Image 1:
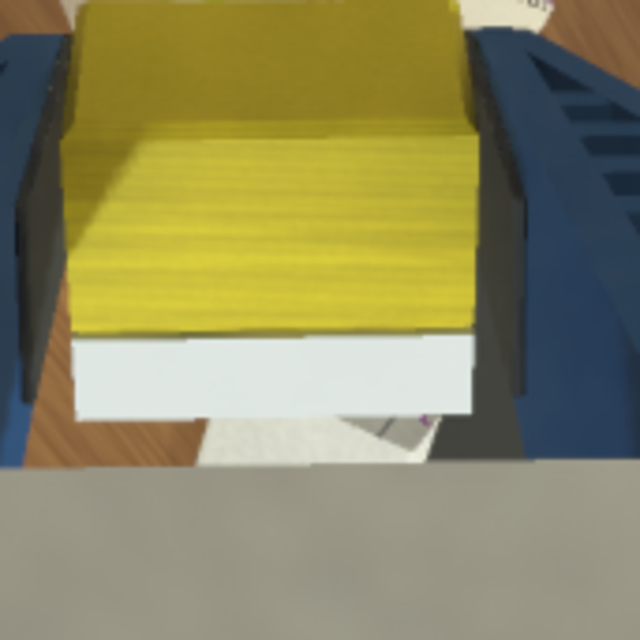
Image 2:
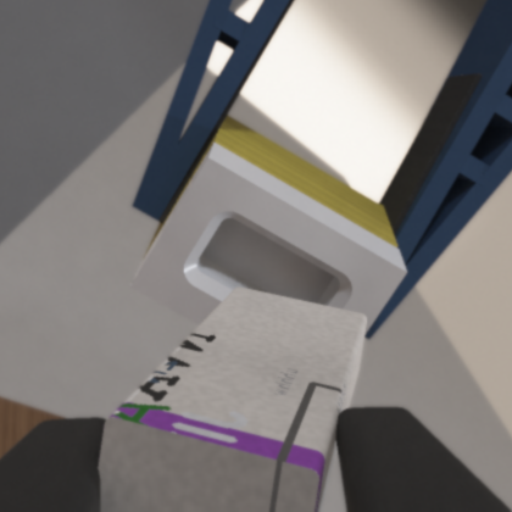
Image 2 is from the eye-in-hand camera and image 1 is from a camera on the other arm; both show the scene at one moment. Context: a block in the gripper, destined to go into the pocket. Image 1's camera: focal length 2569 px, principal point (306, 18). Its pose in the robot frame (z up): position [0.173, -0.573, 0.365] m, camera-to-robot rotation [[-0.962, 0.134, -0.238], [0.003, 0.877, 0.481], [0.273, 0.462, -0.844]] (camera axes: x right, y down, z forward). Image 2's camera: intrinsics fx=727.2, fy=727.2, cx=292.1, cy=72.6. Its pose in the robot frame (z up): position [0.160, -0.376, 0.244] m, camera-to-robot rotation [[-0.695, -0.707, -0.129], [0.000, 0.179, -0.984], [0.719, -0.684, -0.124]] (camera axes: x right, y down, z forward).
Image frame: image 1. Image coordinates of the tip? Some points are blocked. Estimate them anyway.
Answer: (333, 388)
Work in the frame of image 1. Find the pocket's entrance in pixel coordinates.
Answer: (272, 338)
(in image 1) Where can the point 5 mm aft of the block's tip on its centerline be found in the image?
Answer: (316, 441)
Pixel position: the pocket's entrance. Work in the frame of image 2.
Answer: (268, 279)
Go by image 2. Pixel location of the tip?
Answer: (295, 329)
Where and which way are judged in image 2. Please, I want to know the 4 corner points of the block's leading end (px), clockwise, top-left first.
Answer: (234, 285), (367, 314), (358, 375), (225, 344)
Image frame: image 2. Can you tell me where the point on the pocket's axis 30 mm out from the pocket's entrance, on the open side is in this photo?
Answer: (258, 444)
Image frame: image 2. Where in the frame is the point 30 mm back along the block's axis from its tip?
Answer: (219, 462)
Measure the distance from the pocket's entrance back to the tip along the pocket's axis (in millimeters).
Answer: 5.7 mm
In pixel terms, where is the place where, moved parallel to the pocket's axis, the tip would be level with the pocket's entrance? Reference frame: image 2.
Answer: (295, 305)
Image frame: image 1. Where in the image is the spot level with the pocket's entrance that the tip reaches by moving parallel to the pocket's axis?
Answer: (333, 327)
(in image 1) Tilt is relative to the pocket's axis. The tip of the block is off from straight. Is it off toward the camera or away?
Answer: away
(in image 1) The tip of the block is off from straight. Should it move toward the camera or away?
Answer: toward
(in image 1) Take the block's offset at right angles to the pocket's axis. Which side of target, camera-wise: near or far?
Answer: Far.
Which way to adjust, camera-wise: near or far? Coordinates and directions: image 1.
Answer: Near.
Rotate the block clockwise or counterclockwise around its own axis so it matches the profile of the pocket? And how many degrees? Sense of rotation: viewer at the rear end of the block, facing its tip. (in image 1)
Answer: clockwise, 24°
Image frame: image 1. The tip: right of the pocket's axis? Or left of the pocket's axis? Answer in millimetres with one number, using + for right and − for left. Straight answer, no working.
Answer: 4.6
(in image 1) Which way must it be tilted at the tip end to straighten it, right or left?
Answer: left
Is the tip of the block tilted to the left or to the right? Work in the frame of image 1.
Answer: The tip is tilted to the right.
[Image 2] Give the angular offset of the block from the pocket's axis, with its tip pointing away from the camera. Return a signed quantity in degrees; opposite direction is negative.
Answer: 10
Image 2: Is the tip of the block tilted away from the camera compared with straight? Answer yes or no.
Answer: yes
